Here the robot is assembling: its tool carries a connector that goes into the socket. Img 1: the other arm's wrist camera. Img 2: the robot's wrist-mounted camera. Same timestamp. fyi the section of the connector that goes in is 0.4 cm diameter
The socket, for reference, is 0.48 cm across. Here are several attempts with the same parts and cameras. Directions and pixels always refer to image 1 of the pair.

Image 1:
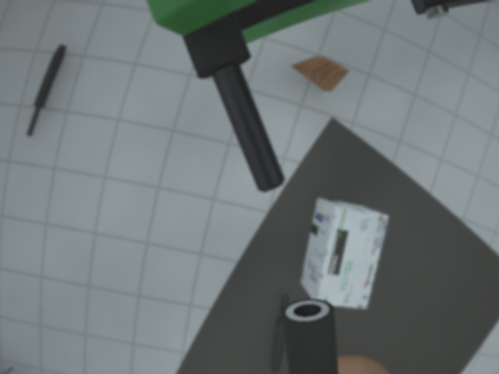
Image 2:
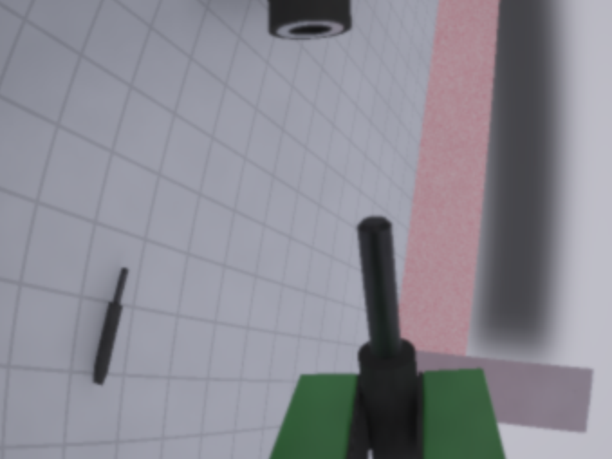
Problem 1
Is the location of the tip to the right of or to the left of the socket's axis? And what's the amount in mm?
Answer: 3 mm left

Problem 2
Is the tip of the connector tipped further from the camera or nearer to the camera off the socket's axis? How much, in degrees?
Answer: 3° nearer

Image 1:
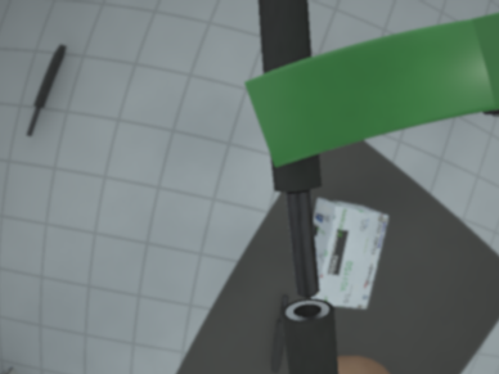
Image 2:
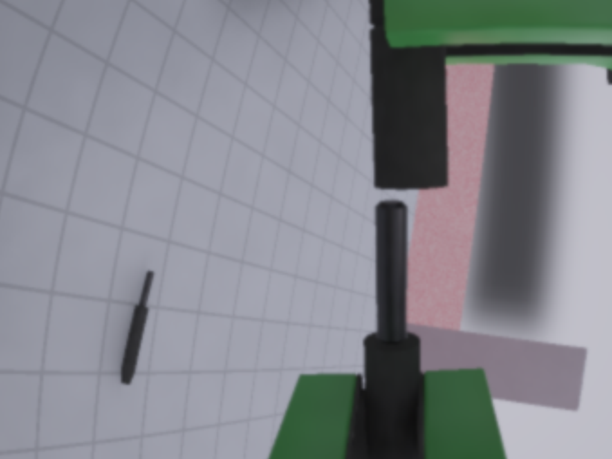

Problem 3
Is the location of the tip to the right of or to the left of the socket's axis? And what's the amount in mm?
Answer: 0 mm

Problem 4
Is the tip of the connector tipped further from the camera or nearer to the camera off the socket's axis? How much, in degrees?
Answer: 2° nearer

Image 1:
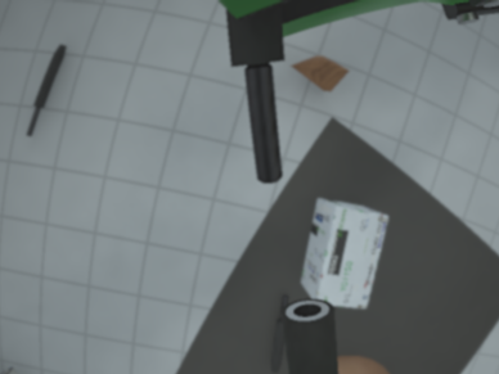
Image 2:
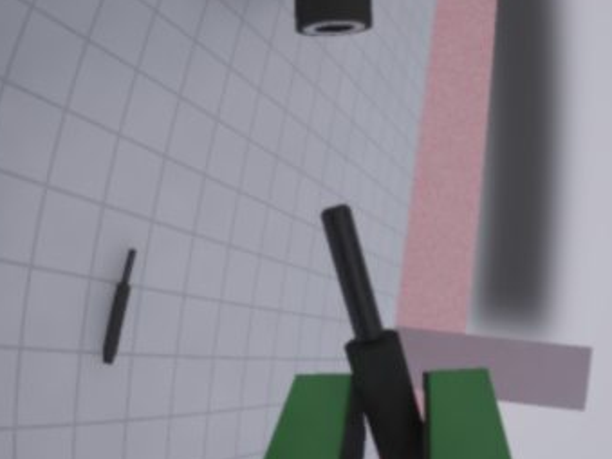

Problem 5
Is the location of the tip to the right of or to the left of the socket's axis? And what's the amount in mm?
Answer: 4 mm left

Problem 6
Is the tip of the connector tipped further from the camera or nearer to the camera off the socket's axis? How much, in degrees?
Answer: 11° further

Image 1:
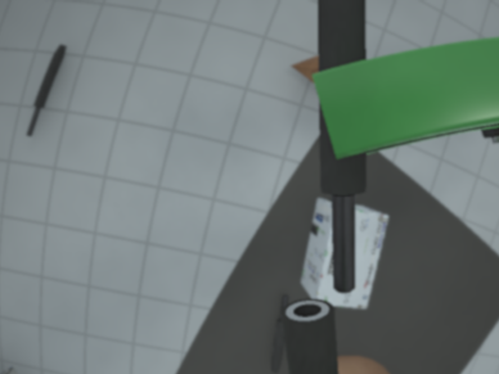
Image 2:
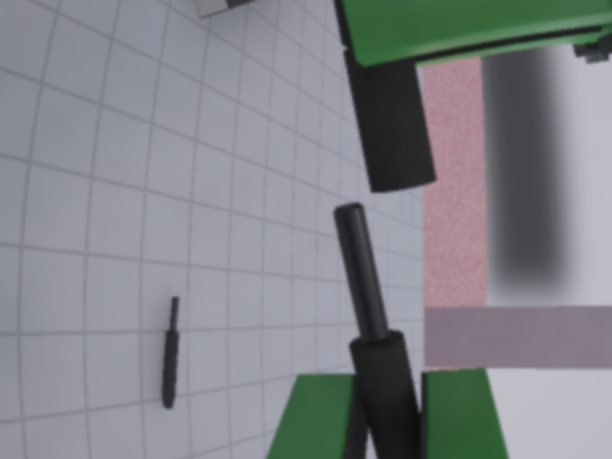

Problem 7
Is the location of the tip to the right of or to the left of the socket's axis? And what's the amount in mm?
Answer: 7 mm right

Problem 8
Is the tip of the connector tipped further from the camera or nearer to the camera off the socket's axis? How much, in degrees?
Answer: 0°

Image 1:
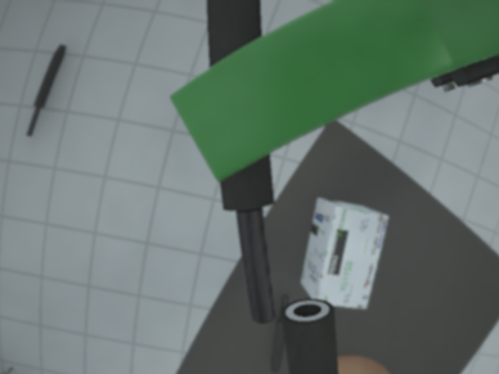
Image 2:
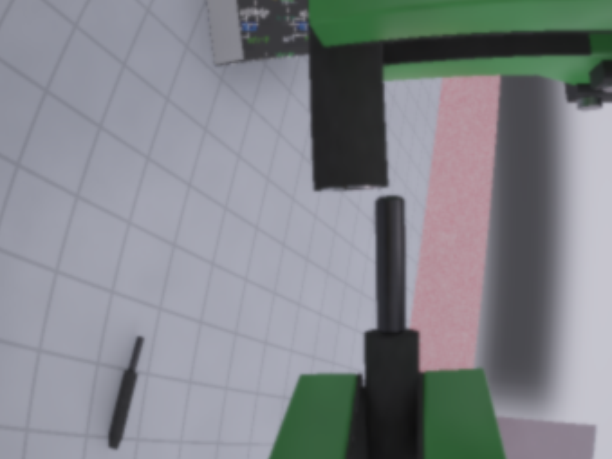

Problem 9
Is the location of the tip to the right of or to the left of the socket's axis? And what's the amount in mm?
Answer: 7 mm left

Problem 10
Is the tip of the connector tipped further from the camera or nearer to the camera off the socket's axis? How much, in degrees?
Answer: 2° nearer

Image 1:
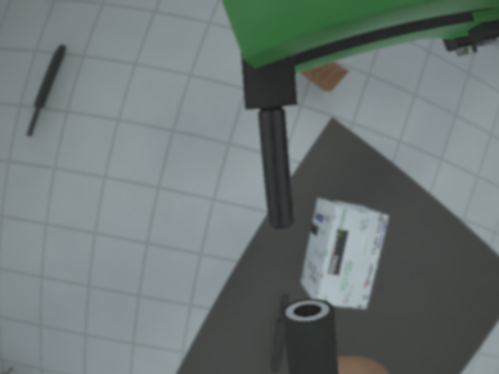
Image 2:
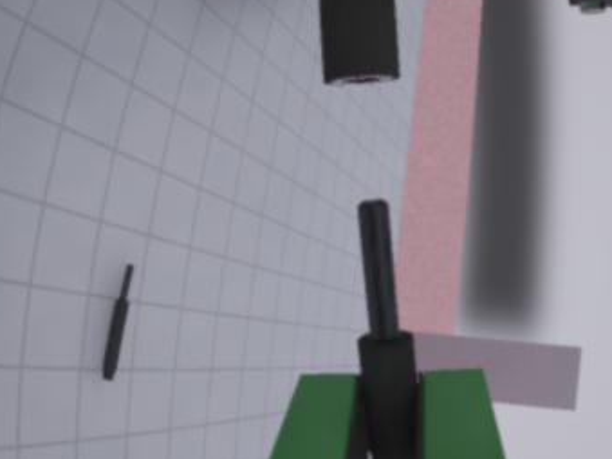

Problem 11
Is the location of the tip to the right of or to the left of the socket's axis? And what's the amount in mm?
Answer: 3 mm left

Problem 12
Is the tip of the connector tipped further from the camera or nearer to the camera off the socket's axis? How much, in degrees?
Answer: 1° further
